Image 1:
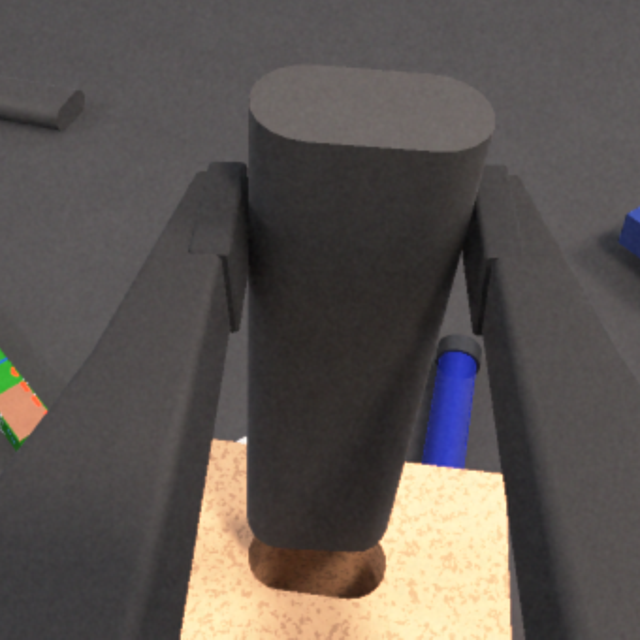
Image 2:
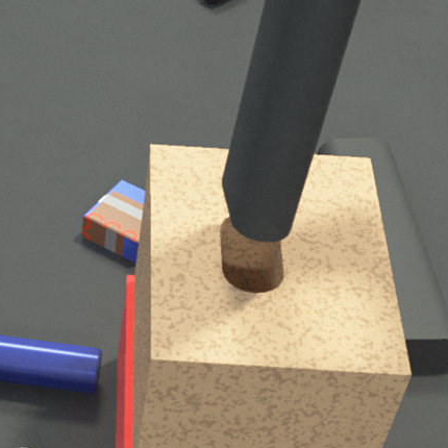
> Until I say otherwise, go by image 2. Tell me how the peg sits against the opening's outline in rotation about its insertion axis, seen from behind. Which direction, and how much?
Counterclockwise, 6 degrees
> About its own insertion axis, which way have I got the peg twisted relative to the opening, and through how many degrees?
Counterclockwise, through 6 degrees.
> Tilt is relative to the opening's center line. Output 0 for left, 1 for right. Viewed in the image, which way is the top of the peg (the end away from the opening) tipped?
1
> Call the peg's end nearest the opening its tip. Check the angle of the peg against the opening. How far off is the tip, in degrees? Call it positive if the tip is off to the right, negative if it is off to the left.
-2°
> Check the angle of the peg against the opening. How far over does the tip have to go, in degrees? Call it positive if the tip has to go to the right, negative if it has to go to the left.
+2°
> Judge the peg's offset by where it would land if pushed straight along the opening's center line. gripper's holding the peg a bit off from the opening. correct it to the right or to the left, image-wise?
to the right
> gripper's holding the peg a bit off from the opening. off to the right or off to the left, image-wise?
to the left
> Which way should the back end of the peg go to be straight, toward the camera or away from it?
Toward the camera, by 4°.
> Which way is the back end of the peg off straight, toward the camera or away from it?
Away from the camera, by 4°.
